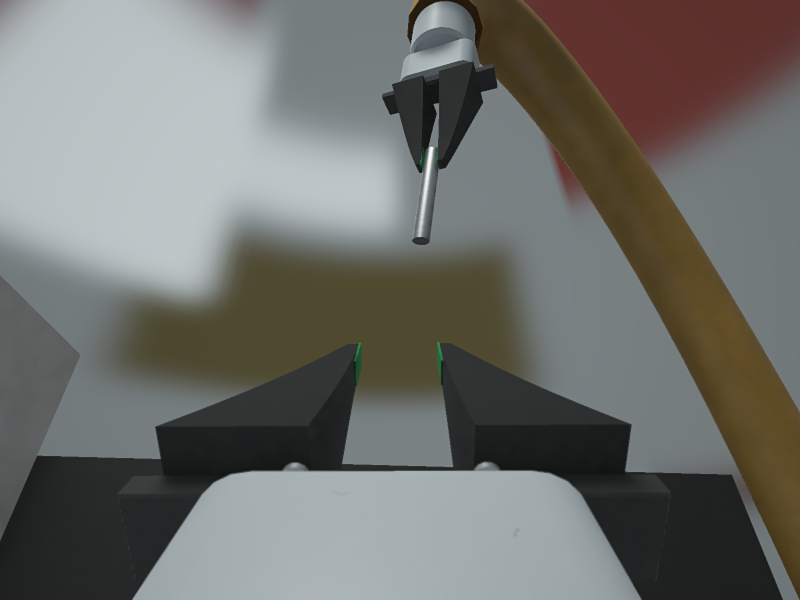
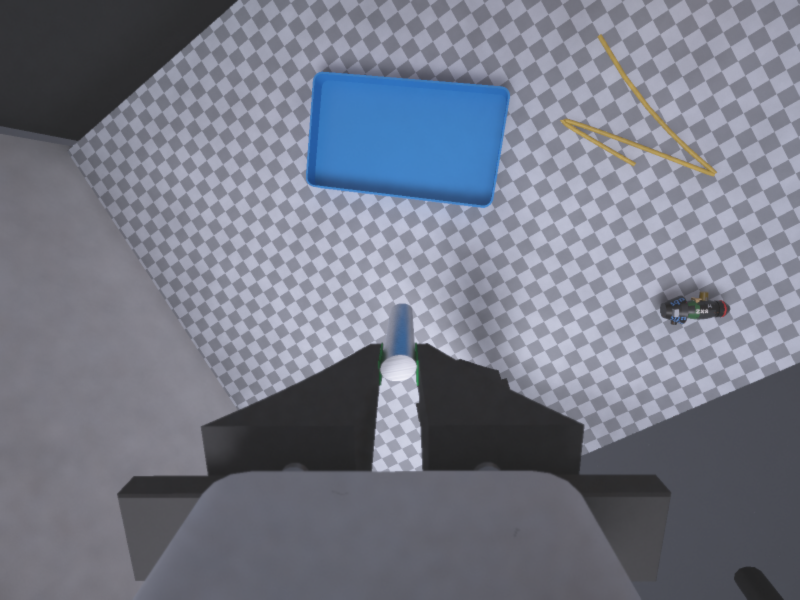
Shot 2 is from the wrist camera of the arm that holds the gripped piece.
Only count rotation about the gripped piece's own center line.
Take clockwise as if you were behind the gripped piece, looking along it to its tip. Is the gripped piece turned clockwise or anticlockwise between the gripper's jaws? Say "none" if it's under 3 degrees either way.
anticlockwise
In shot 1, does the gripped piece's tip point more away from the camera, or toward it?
toward
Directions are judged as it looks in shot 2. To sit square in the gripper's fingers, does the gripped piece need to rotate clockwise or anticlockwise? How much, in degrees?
clockwise, 10 degrees
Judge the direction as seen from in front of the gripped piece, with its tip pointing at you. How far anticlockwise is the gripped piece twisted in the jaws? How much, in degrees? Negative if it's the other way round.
-10
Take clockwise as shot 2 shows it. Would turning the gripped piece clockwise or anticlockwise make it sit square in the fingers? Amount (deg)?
clockwise, 10 degrees
